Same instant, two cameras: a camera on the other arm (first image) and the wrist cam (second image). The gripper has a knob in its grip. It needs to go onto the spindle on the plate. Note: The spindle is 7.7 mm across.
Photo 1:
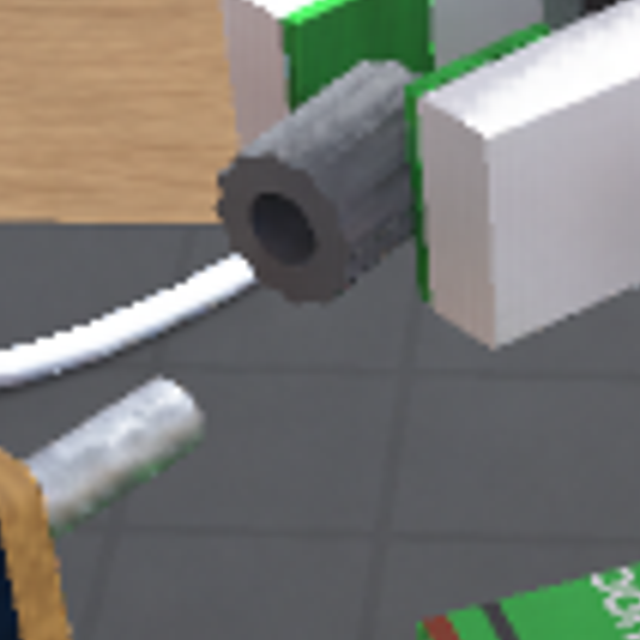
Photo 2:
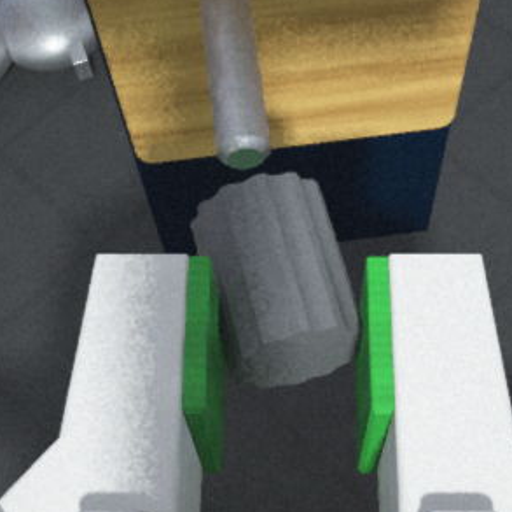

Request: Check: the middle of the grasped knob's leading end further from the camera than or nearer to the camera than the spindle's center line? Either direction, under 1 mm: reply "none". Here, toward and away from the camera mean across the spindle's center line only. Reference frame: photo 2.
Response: Nearer
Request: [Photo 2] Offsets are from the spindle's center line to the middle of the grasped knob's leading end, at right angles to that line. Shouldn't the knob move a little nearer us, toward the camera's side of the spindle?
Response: No
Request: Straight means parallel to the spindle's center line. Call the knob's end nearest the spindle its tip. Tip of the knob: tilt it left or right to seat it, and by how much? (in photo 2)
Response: Right by 8°
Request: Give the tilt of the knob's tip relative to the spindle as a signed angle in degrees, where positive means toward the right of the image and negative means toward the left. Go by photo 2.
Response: -8°
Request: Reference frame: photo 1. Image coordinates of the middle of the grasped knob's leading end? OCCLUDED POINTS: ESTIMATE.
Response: (282, 229)
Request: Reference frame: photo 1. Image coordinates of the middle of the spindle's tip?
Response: (184, 408)
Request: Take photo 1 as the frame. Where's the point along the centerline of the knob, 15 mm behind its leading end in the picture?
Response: (374, 158)
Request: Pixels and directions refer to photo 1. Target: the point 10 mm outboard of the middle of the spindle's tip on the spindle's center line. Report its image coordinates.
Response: (258, 360)
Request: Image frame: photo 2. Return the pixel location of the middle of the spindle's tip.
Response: (244, 158)
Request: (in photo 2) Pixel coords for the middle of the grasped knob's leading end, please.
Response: (257, 211)
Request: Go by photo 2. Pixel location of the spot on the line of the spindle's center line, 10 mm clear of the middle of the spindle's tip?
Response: (252, 221)
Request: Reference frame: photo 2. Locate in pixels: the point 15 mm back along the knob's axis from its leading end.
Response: (288, 320)
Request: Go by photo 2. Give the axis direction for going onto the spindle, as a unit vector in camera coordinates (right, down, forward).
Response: [-0.13, -0.91, 0.39]
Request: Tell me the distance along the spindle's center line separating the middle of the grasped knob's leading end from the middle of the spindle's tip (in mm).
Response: 15.4
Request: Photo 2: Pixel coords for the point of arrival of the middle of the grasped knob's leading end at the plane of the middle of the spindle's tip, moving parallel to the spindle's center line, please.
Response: (243, 107)
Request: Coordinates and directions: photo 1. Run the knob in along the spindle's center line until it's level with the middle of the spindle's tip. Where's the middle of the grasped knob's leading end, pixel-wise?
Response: (165, 301)
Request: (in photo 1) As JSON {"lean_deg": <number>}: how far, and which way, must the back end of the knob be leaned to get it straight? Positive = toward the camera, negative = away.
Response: {"lean_deg": 6}
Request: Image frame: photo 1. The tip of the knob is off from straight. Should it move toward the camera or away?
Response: away
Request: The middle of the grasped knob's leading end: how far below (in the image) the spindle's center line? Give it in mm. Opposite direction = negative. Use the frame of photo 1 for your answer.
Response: -9.2
